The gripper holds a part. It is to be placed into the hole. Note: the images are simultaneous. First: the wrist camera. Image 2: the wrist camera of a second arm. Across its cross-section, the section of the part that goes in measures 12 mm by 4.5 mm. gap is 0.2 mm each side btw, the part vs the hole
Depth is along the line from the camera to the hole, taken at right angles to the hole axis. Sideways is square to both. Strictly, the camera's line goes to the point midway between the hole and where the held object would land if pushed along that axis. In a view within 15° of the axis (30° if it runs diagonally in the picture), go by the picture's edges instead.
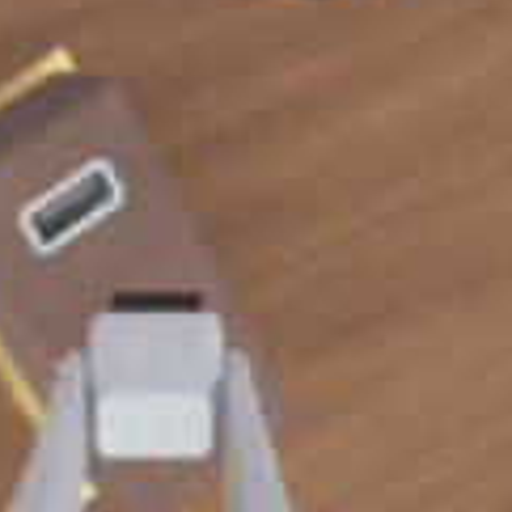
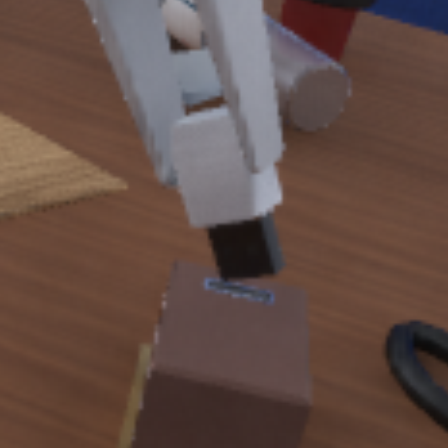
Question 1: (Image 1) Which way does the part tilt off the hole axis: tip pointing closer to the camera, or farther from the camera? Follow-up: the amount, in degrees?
Farther, 19°
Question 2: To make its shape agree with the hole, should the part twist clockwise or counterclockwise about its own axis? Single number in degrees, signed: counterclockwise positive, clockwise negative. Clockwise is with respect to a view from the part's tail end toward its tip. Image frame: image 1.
26
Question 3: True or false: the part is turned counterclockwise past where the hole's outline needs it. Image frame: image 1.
False
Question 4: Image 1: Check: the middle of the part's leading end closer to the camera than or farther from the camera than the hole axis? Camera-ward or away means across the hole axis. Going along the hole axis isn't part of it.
Farther
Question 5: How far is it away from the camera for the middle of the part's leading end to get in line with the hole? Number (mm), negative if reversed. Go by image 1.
-13
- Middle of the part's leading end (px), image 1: [157, 306]
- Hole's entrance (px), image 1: [72, 206]
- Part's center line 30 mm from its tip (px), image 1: [154, 421]
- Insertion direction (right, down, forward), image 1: [-0.44, -0.17, 0.88]
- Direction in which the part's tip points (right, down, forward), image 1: [0.02, -0.40, 0.92]
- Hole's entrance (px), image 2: [239, 290]
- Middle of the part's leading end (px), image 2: [253, 274]
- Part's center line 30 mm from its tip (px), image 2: [211, 120]
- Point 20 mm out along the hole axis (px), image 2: [265, 195]
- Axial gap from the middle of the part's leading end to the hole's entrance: 9 mm
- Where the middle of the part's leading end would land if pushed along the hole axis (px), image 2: [241, 318]
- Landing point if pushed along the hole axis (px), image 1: [128, 292]
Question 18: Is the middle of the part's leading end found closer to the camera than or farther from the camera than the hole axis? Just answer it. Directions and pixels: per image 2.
Closer
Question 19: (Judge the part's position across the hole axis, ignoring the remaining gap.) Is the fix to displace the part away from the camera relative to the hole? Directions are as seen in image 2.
Yes
